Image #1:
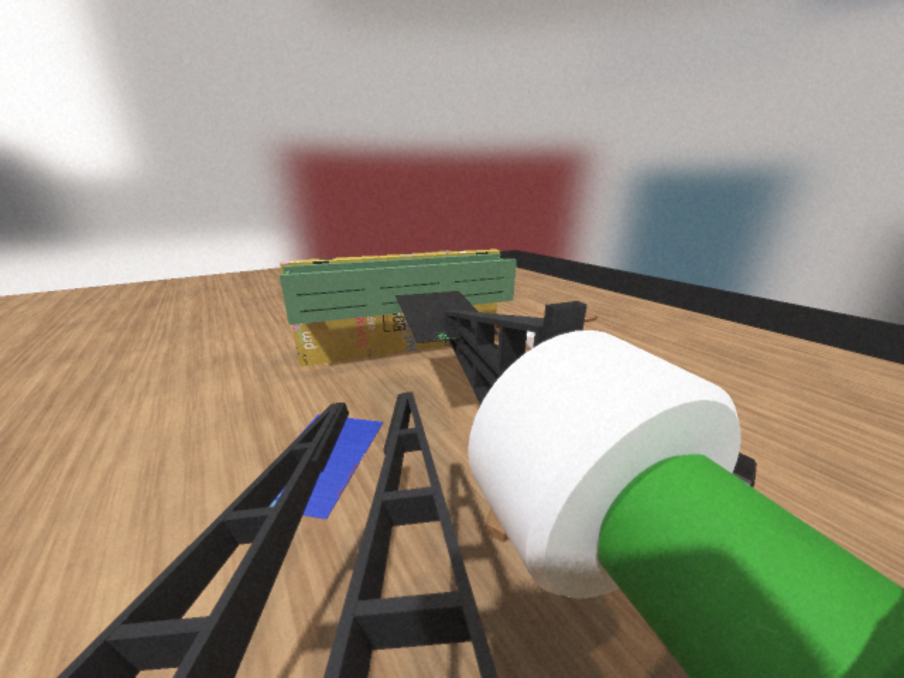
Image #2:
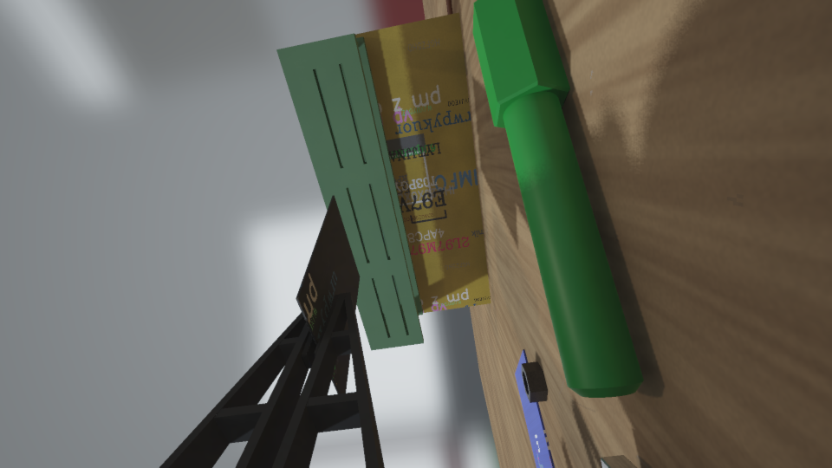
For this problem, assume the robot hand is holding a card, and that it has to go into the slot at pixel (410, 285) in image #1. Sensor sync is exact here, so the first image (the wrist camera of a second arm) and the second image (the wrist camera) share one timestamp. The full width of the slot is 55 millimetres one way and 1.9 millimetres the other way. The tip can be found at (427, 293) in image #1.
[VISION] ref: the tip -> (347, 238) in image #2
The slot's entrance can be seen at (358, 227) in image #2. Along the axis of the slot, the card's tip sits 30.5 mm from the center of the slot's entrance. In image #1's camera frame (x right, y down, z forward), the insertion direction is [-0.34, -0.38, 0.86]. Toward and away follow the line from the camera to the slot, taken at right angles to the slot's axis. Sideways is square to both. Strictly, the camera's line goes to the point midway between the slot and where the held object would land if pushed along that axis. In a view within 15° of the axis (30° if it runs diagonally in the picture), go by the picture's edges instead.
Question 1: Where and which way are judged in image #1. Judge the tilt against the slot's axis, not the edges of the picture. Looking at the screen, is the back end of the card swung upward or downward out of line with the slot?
downward

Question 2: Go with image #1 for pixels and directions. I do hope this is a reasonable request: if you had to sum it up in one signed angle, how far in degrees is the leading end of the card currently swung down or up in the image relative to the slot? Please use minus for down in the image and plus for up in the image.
+3°

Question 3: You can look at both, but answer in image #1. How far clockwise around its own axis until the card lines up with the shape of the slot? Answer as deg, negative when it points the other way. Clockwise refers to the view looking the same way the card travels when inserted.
0

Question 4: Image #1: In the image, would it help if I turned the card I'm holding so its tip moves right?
No

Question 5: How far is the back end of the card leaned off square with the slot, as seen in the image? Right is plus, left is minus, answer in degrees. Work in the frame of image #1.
-3°
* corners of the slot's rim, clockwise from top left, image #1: (380, 287), (438, 282), (438, 284), (380, 289)
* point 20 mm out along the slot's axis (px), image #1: (415, 291)
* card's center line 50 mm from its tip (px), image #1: (443, 316)
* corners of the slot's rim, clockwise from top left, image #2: (346, 188), (349, 188), (369, 262), (367, 262)
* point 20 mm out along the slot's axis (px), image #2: (353, 241)
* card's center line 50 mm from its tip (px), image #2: (335, 293)
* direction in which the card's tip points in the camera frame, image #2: [-0.07, -0.48, 0.88]
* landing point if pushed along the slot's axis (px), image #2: (355, 217)
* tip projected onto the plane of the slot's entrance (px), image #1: (418, 284)
